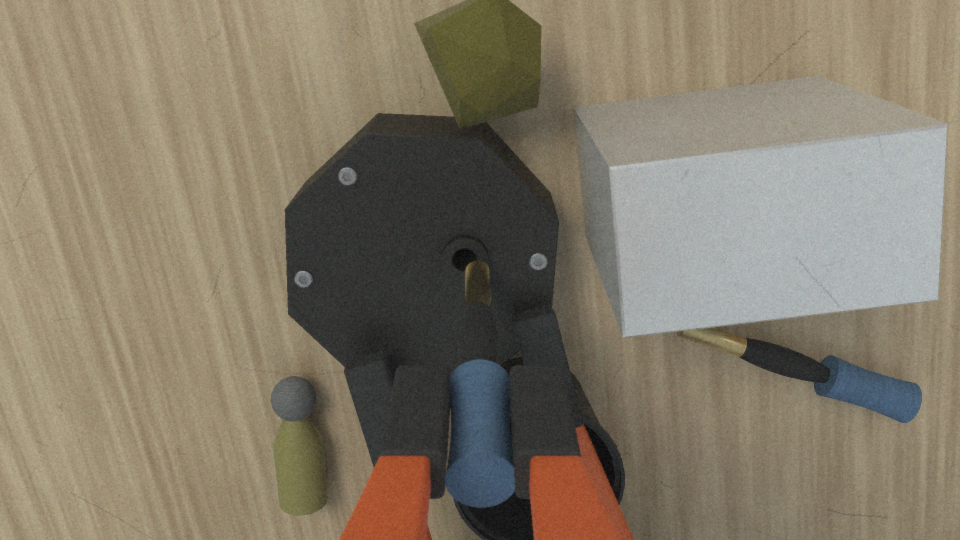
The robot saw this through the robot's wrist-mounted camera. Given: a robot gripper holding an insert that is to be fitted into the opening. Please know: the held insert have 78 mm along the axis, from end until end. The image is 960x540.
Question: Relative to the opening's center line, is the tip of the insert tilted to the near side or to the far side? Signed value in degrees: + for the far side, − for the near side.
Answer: -9
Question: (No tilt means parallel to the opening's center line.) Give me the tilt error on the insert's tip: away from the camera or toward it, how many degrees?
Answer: Toward the camera, 9°
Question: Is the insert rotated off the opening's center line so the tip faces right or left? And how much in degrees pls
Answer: 1° left
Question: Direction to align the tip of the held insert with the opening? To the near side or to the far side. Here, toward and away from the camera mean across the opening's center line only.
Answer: Near side
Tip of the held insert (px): (477, 270)
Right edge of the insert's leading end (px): (489, 270)
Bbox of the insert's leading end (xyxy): [465, 260, 489, 281]
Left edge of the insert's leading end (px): (465, 270)
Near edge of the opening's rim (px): (465, 249)
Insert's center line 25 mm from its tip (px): (478, 323)
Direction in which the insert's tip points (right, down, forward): [-0.01, -0.49, 0.87]
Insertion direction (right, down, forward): [0.00, -0.34, 0.94]
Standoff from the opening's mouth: 6 mm
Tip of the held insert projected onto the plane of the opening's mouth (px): (477, 263)
